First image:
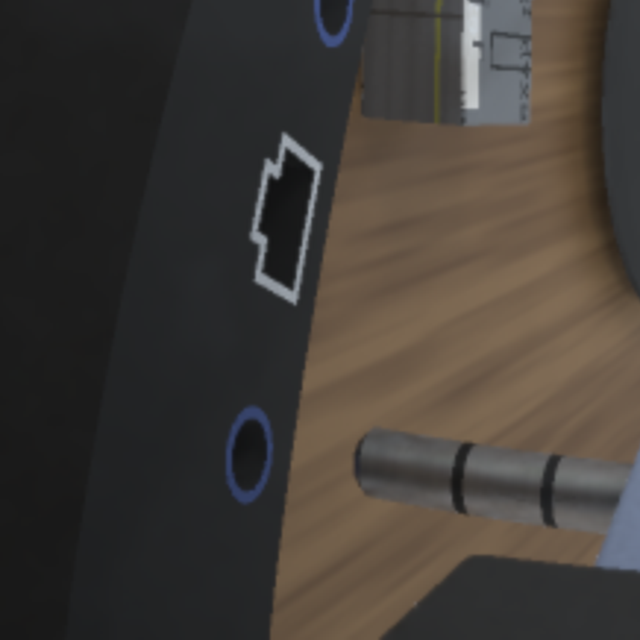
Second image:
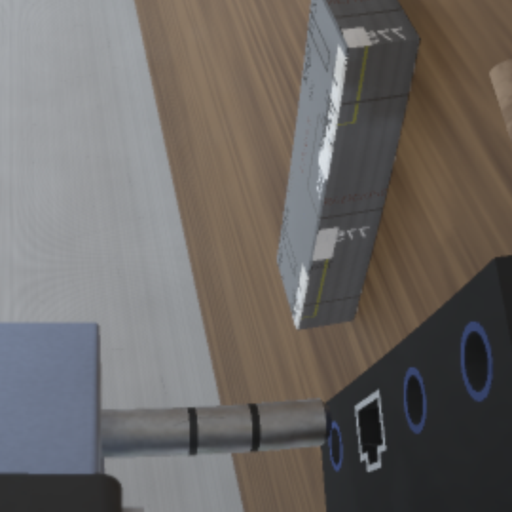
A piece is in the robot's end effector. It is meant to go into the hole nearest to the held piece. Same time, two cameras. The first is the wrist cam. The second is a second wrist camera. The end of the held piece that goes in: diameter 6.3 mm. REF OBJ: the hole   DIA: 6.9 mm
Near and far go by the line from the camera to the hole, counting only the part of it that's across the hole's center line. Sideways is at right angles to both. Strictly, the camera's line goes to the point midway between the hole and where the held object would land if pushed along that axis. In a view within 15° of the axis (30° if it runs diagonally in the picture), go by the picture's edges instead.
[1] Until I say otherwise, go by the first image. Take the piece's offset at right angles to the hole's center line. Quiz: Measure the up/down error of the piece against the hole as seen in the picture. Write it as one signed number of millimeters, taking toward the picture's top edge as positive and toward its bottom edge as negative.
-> +1.5 mm
